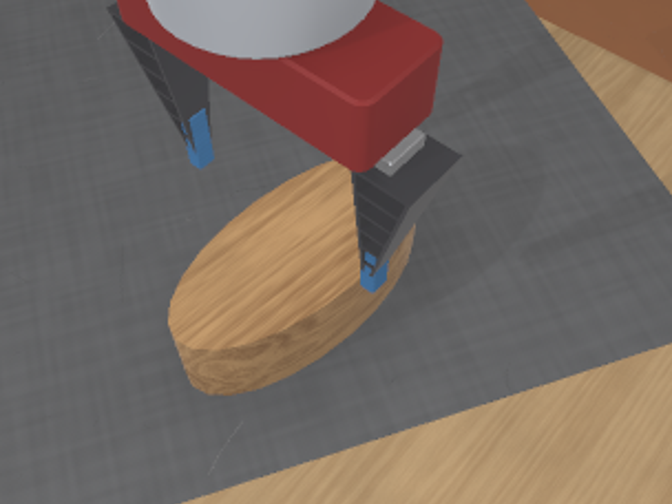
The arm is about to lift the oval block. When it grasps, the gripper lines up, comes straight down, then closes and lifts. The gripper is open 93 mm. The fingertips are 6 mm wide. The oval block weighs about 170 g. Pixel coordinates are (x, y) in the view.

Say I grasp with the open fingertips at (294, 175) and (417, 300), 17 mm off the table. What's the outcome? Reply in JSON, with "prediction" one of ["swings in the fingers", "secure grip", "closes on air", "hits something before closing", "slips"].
{"prediction": "secure grip"}
